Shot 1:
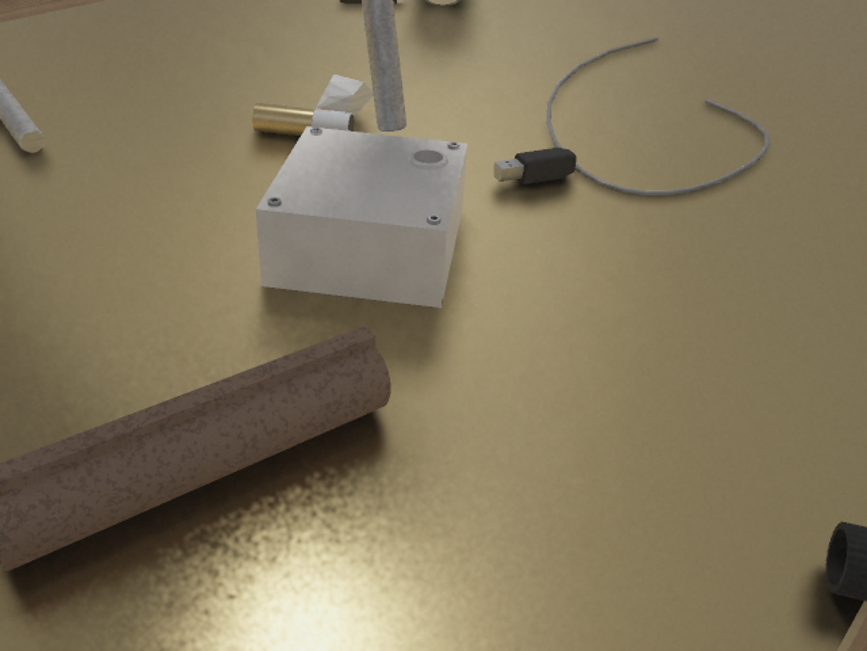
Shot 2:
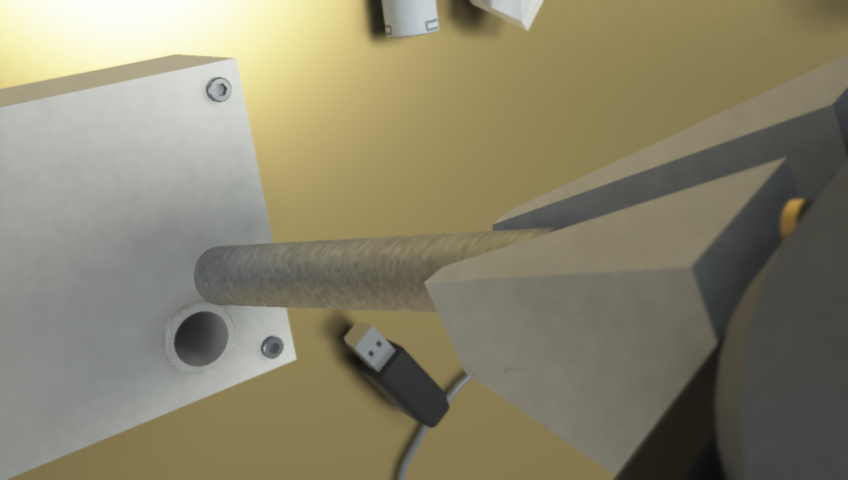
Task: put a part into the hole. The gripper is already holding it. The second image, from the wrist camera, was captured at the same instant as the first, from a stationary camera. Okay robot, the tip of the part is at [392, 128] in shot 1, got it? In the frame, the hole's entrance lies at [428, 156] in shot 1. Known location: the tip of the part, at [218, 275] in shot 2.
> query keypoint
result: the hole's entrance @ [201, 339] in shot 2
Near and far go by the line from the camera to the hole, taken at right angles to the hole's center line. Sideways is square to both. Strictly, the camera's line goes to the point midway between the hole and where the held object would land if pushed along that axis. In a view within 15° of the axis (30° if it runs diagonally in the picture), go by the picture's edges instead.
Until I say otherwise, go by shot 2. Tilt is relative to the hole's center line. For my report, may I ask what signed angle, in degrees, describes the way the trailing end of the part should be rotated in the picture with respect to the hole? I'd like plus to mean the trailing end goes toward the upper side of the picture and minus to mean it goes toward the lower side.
-14°
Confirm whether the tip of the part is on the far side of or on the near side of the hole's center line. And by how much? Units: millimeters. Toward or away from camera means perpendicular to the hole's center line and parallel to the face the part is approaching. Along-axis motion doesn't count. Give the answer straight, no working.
Near side, 9.3 mm
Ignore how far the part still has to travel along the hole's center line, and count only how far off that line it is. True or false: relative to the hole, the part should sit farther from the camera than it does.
True
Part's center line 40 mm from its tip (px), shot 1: [380, 25]
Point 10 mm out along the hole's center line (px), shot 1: [429, 133]
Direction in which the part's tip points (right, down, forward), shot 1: [0.10, 0.90, 0.43]
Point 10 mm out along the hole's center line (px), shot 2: [221, 352]
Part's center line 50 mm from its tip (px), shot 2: [375, 273]
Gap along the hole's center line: 9.0 mm
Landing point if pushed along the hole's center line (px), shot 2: [200, 266]
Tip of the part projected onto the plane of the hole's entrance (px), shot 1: [391, 149]
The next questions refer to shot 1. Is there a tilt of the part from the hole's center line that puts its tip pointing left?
No
